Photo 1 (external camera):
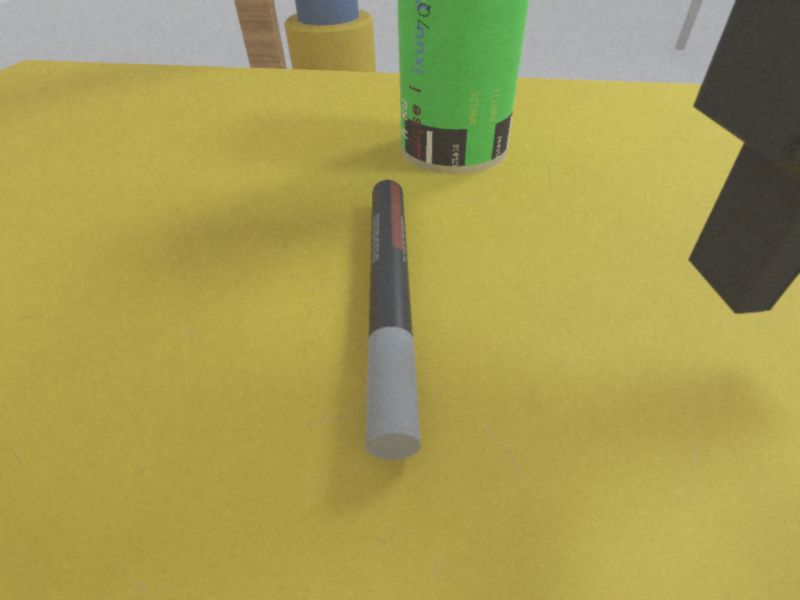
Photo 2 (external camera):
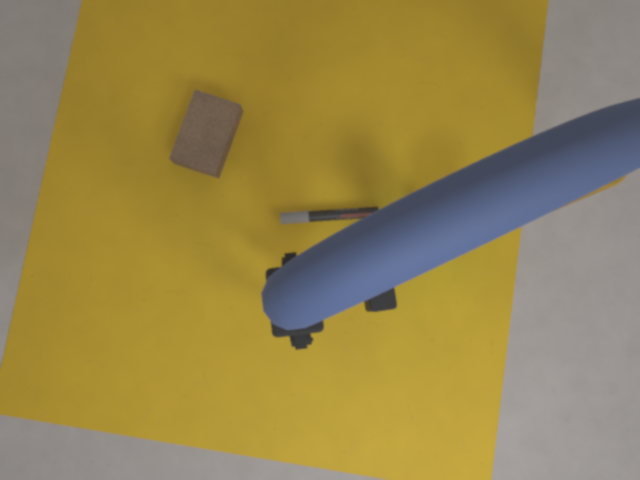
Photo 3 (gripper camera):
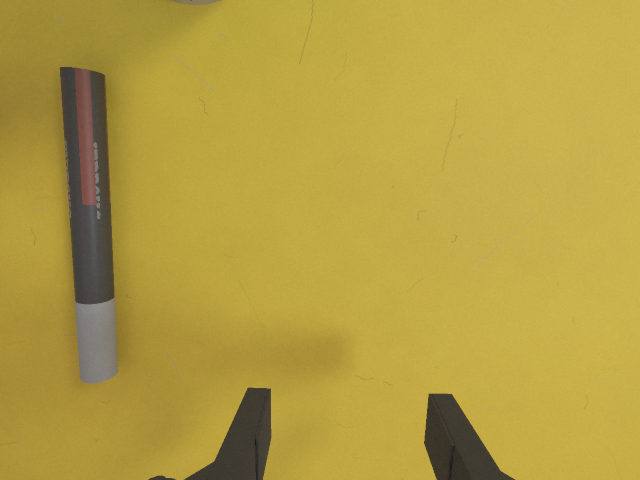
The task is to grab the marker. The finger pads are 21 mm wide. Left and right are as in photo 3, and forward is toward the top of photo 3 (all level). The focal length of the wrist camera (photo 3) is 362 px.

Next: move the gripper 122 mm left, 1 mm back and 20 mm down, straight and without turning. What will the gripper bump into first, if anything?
Nothing
